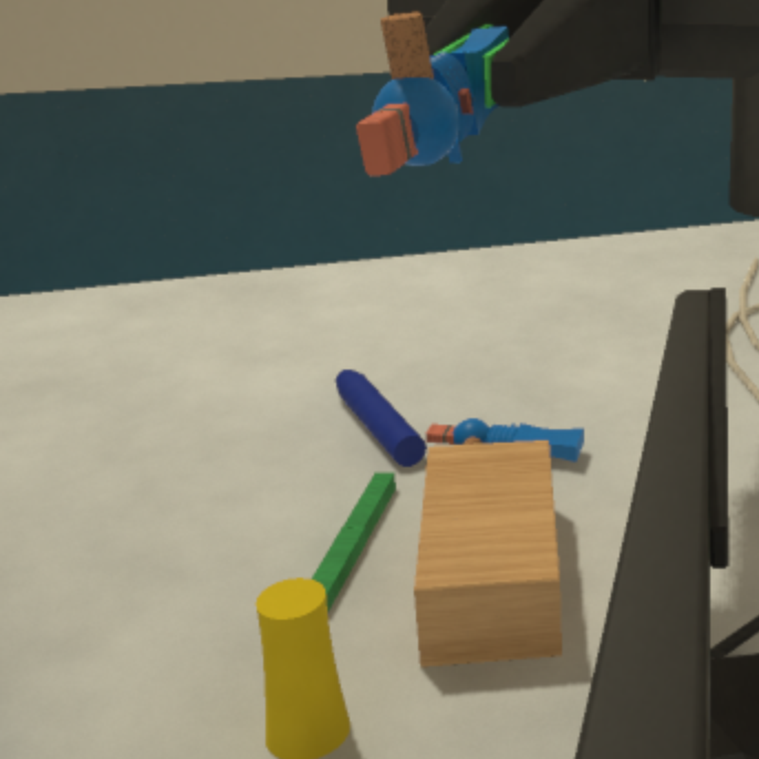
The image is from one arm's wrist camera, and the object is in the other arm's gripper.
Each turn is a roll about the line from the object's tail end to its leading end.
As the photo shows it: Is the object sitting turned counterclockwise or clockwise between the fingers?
counterclockwise

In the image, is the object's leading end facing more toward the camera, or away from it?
toward

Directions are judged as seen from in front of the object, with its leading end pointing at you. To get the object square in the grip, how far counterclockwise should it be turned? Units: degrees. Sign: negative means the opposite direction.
-7

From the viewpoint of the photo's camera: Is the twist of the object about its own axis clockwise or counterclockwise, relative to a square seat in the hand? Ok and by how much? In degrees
7° counterclockwise
